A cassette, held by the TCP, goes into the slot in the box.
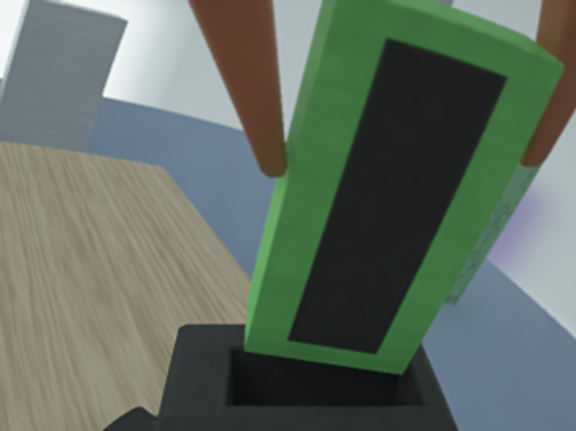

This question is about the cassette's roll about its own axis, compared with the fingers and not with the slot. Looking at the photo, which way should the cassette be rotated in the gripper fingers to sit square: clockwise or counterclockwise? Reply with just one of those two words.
counterclockwise
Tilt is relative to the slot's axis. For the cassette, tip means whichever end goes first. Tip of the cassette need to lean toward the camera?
Yes
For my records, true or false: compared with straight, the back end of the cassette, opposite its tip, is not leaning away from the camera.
True
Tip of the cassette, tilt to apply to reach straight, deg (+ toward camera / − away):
13°
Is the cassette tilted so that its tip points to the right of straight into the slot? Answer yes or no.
no
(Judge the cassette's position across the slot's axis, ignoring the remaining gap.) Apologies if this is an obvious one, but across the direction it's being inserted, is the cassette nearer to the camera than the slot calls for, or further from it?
further
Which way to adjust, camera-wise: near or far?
Near.
